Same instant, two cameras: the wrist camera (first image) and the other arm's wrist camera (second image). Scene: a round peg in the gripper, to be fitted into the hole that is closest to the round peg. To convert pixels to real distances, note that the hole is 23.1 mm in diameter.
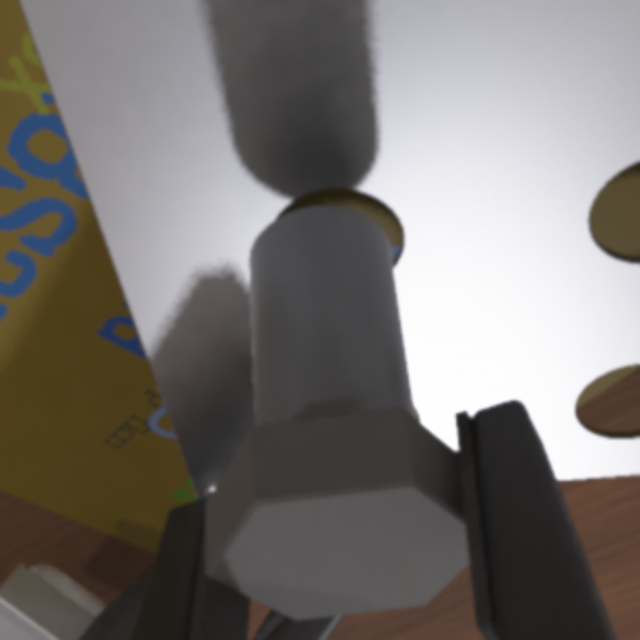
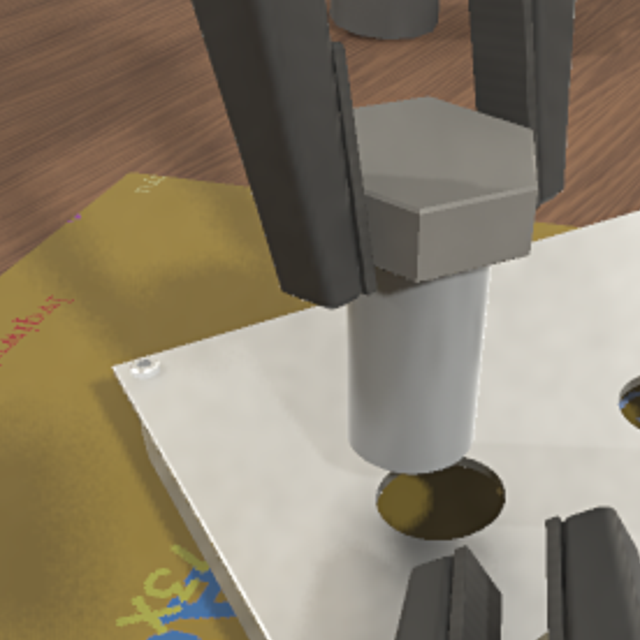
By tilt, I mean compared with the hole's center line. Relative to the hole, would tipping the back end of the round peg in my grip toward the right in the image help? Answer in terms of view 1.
No

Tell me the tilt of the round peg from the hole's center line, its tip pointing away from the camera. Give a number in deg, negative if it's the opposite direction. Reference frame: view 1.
-4

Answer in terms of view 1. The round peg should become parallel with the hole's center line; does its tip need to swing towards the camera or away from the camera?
Away

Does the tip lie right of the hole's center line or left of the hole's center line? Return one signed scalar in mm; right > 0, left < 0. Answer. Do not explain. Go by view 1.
-3

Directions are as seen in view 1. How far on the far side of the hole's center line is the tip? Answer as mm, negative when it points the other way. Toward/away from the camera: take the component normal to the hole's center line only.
-6

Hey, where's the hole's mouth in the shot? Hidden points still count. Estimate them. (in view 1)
(337, 243)

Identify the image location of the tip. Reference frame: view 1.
(319, 249)

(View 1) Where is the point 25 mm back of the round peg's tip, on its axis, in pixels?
(331, 373)

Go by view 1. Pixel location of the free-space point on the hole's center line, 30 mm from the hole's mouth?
(339, 374)

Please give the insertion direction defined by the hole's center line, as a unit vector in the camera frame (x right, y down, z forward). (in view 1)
[0.01, -0.74, 0.68]

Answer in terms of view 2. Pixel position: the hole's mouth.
(440, 495)

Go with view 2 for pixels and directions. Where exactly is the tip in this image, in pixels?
(409, 439)

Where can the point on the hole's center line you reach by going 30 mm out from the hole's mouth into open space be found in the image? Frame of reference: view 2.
(434, 354)

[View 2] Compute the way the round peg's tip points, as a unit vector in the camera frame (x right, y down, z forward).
[-0.08, 0.75, 0.65]

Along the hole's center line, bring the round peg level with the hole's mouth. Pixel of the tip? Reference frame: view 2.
(412, 478)

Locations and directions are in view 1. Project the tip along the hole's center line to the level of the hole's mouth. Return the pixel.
(319, 213)
